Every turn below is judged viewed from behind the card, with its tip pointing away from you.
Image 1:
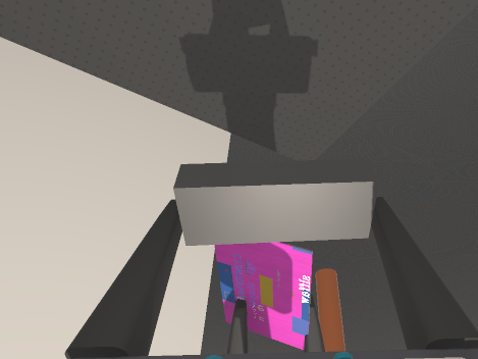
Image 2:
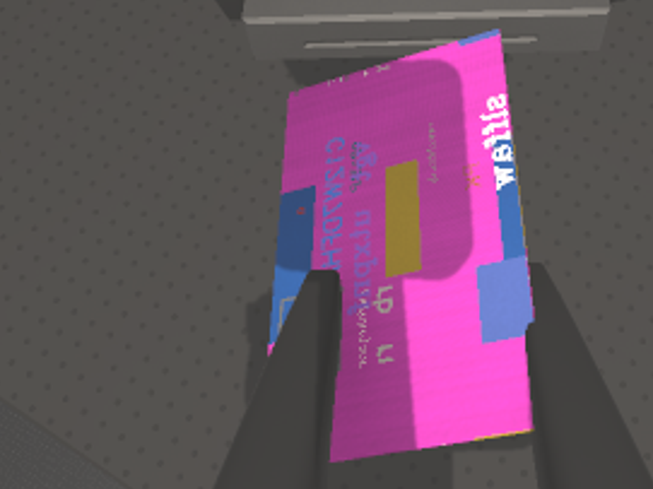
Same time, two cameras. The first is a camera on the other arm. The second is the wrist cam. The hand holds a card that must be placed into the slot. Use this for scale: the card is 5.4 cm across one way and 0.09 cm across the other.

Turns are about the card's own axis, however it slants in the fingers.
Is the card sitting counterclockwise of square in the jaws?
yes
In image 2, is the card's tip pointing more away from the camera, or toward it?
away
